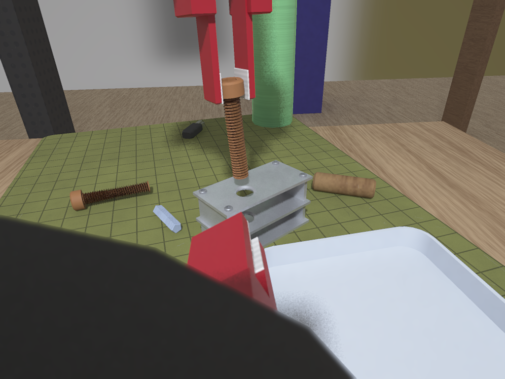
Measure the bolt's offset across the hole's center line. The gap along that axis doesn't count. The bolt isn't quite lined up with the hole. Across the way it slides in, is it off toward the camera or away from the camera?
away
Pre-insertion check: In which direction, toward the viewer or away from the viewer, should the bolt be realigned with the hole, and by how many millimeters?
Toward the viewer, 4.3 mm
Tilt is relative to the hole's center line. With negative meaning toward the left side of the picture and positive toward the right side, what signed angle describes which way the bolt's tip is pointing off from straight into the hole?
+4°
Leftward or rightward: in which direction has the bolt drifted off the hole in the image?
Leftward
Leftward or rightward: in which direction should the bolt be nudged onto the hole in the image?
Rightward
